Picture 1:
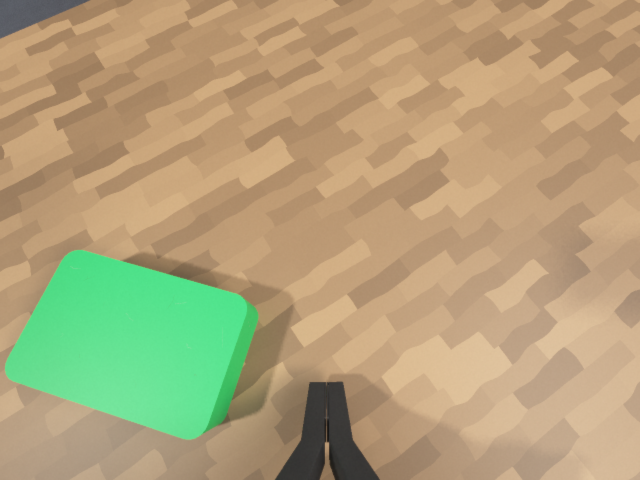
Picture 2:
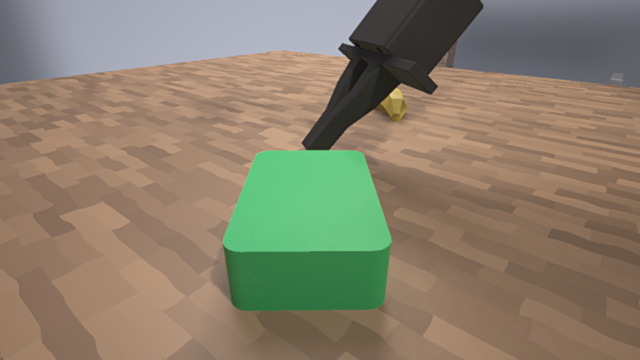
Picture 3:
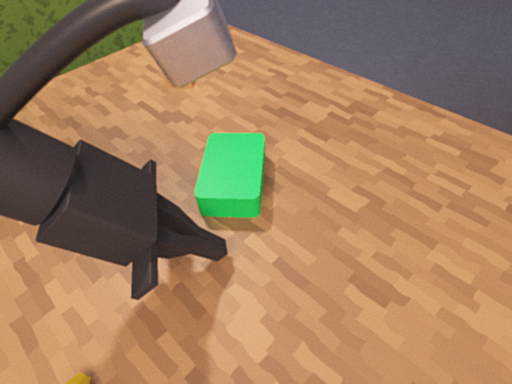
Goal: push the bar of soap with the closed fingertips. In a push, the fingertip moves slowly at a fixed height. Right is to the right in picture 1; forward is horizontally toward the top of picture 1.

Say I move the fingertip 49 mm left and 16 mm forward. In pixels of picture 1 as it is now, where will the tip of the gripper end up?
[219, 355]

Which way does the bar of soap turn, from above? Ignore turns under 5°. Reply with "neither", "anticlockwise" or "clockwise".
neither
